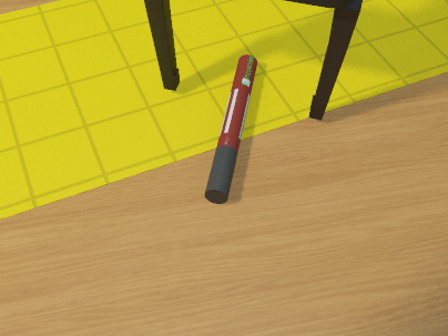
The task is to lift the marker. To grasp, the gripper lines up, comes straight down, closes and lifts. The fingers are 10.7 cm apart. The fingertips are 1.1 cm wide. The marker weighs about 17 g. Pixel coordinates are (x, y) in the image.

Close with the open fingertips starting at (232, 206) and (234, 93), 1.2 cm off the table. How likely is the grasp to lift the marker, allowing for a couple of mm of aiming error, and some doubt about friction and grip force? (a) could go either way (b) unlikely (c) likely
b
